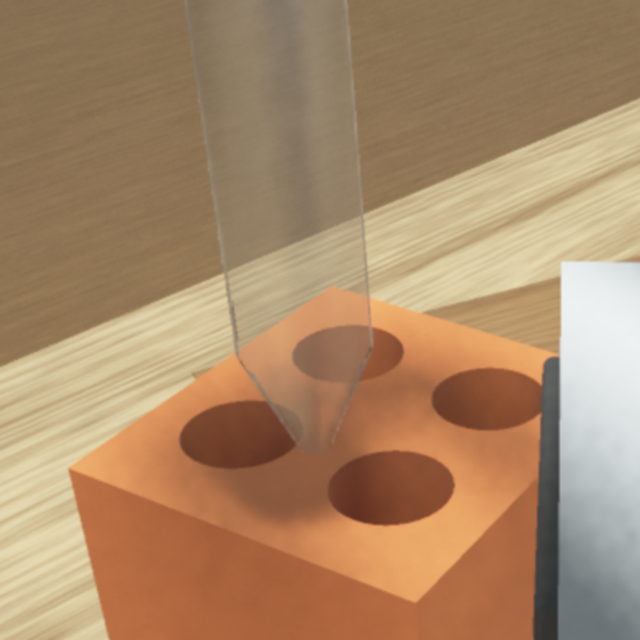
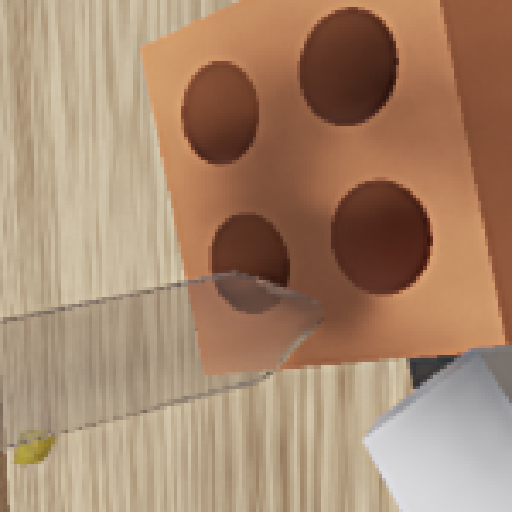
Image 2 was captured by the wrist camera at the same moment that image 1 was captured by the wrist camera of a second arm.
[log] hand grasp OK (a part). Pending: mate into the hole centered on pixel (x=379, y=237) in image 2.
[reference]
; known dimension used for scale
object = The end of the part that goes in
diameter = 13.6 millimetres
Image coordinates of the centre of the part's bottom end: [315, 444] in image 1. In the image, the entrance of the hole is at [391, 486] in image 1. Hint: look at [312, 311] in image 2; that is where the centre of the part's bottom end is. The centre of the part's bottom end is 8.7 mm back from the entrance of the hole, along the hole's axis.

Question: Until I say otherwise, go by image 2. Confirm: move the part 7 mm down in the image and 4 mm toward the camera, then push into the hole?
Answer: Not yet. That move goes the wrong way. Move the part 7 mm up in the image and 4 mm toward the camera. Then slide it straight in.
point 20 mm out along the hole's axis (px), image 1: [380, 332]
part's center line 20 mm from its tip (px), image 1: [297, 277]
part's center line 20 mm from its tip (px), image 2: [188, 340]
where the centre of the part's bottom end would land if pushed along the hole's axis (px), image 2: [362, 300]
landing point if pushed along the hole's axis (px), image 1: [322, 510]
